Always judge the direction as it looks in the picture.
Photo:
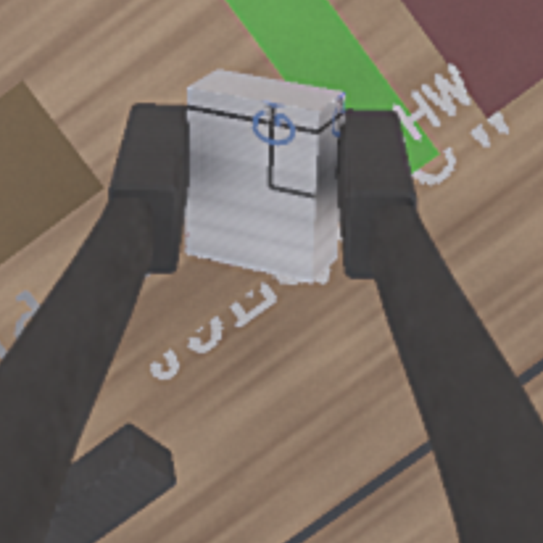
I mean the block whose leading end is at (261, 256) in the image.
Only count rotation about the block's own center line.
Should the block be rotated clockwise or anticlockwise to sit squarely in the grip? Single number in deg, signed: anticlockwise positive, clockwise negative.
25

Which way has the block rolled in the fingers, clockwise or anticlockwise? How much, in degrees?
Clockwise, 25°
